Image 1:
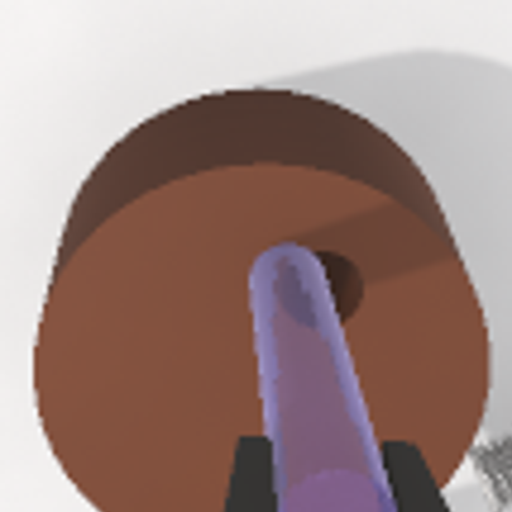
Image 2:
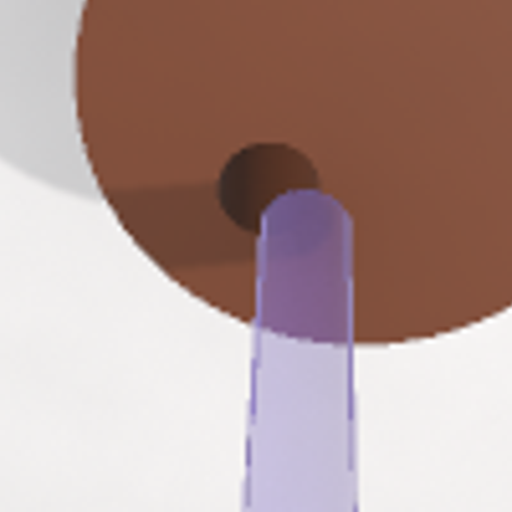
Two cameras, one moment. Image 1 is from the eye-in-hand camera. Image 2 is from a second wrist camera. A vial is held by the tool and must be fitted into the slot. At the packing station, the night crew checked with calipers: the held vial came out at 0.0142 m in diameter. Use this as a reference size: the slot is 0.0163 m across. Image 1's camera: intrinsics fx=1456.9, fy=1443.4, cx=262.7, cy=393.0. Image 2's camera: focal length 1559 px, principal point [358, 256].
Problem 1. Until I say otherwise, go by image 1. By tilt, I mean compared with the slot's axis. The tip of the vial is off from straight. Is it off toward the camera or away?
away
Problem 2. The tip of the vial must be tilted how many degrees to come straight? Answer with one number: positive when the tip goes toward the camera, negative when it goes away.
+7°
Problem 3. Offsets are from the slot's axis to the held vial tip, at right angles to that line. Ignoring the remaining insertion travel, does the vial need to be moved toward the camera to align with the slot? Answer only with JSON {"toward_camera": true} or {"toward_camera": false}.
{"toward_camera": false}
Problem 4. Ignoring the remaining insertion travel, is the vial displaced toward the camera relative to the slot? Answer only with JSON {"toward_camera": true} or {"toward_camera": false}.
{"toward_camera": true}
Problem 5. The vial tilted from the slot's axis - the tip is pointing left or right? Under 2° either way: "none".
none
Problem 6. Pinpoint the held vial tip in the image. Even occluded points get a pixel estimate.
[286, 279]
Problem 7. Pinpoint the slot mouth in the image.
[321, 290]
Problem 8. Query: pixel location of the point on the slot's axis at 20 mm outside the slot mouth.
[328, 334]
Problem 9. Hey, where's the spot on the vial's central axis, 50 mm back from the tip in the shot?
[303, 362]
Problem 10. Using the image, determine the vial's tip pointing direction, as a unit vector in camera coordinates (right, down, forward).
[-0.04, -0.34, 0.94]
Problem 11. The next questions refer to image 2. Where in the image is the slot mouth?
[269, 189]
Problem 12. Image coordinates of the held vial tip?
[305, 224]
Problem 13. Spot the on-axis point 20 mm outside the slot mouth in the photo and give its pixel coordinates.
[270, 247]
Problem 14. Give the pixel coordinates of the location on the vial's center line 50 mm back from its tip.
[301, 433]
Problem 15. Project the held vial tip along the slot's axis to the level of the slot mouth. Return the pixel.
[305, 217]
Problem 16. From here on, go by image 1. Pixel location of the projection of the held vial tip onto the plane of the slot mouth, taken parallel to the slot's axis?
[286, 274]
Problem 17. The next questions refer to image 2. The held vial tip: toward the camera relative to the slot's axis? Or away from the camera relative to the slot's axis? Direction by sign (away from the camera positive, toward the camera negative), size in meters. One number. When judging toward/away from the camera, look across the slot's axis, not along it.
0.0052
